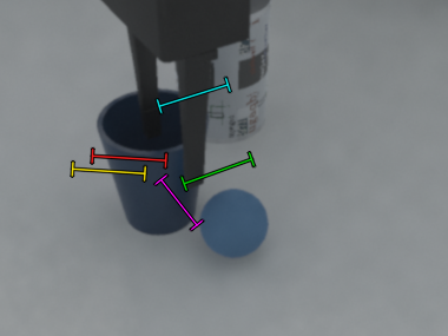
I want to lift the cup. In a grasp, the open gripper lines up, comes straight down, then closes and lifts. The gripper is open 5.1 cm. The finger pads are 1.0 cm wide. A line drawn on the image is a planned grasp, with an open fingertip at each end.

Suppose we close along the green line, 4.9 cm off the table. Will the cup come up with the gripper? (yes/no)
no
